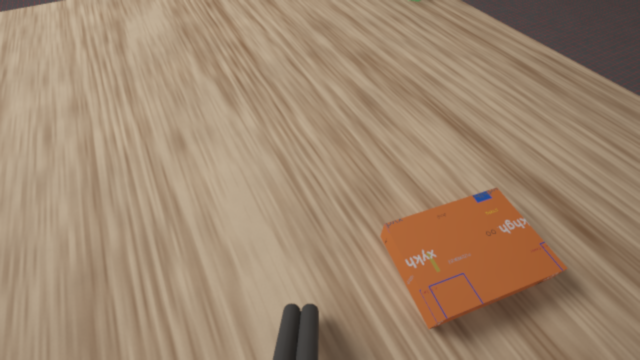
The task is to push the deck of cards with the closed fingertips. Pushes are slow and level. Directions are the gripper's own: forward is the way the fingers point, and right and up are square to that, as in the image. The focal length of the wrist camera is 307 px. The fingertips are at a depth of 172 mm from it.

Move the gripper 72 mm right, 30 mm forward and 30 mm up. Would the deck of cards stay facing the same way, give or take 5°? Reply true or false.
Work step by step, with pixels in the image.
The push goes from (301, 312) to (415, 243).
In the image, it goes mostly right.
The center of mass is at (466, 251).
The push's line passes above the center of mass.
Pushing right, above the center of mass, turns it clockwise.
Answer: false

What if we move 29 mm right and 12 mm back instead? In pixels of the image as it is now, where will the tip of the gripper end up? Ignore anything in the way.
(355, 326)

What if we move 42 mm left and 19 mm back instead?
(214, 333)

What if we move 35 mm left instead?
(239, 312)

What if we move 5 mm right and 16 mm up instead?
(309, 285)
